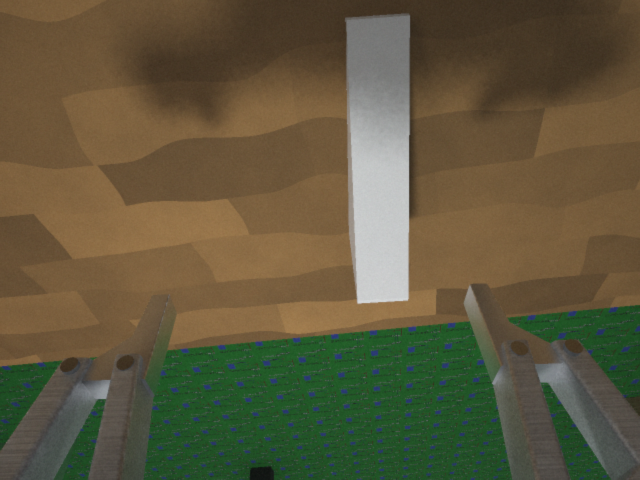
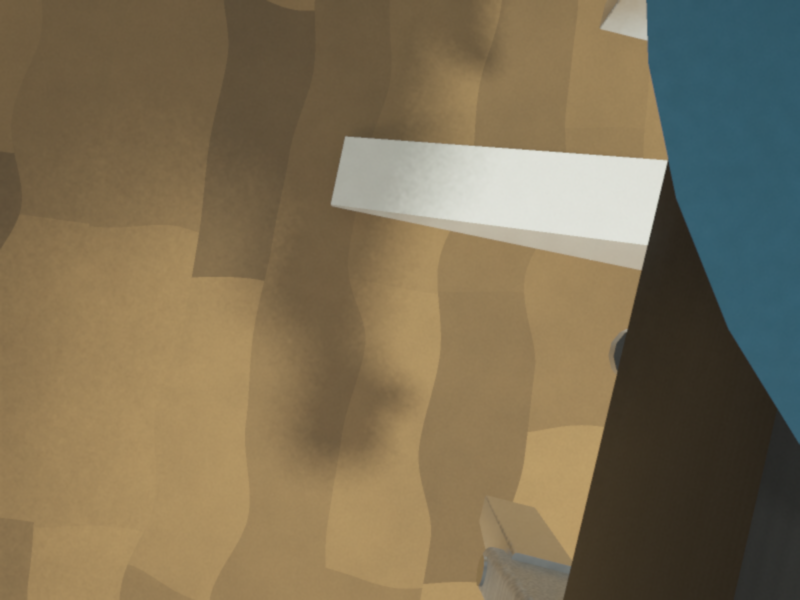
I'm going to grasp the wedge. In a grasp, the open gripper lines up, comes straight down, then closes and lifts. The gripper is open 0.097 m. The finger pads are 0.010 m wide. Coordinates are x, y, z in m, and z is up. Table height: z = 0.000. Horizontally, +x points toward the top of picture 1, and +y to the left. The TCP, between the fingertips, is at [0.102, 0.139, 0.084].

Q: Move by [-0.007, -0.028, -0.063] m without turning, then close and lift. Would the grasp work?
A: Yes

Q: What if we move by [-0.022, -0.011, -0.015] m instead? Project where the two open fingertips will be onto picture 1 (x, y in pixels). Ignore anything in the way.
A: [224, 309] and [470, 300]

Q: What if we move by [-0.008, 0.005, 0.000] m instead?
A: [165, 319] and [447, 309]

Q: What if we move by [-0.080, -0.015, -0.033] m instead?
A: [254, 350] and [441, 343]

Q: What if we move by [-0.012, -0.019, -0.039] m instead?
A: [247, 245] and [479, 238]
